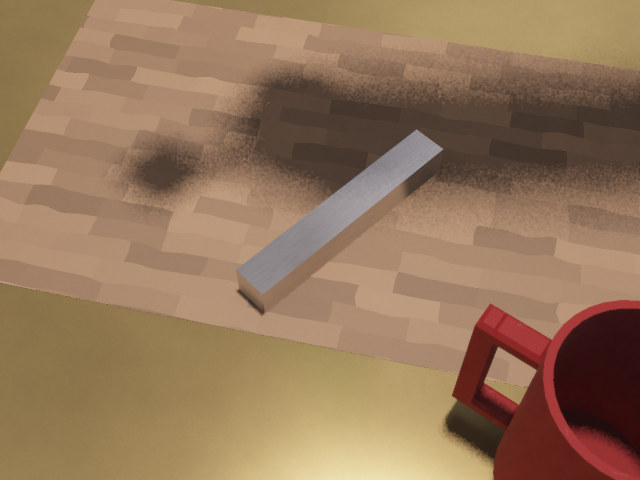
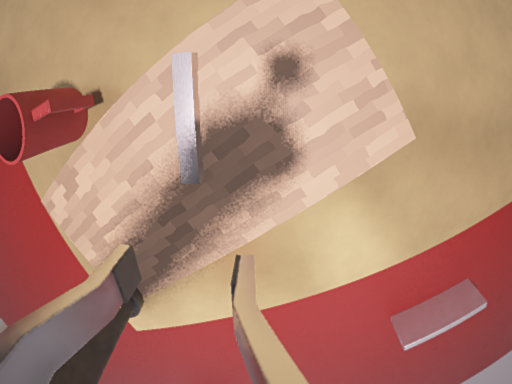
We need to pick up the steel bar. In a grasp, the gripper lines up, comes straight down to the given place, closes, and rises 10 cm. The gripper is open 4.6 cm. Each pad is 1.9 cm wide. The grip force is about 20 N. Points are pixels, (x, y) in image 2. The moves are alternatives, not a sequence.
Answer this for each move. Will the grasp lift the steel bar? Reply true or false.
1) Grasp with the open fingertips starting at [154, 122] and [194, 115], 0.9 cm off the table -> false
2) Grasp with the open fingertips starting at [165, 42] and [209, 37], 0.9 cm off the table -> false
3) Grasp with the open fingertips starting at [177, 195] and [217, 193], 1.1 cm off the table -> false
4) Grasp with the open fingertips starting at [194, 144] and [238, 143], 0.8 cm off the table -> false
